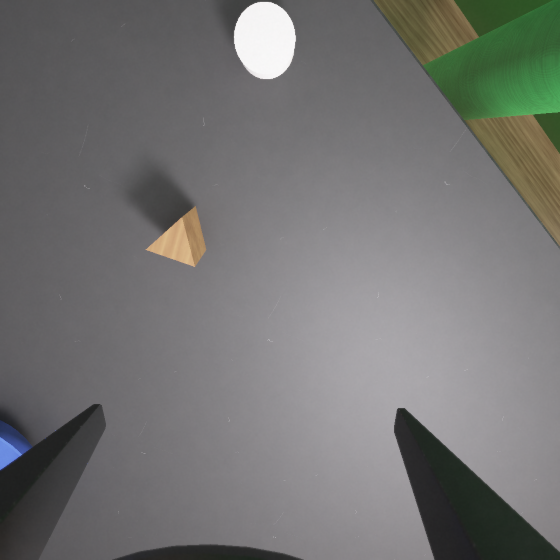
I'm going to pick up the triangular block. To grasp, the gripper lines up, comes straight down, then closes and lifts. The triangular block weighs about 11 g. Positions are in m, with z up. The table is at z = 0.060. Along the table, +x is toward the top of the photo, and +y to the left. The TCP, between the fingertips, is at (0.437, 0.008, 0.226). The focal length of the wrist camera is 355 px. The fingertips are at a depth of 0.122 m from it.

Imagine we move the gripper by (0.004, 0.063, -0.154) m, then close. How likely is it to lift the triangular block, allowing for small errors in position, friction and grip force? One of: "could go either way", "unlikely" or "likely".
could go either way

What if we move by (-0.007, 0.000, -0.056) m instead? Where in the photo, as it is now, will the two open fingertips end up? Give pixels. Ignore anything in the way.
(159, 342) and (360, 345)

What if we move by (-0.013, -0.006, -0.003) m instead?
(130, 436) and (403, 439)

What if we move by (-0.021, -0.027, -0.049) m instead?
(212, 376) and (415, 379)

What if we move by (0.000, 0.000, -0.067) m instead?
(163, 320) and (357, 323)

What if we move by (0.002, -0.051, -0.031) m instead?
(259, 357) and (496, 360)

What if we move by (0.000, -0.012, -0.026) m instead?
(163, 368) and (405, 371)

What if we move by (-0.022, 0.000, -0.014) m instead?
(129, 432) and (378, 436)

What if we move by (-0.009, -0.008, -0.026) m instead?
(155, 385) and (392, 388)
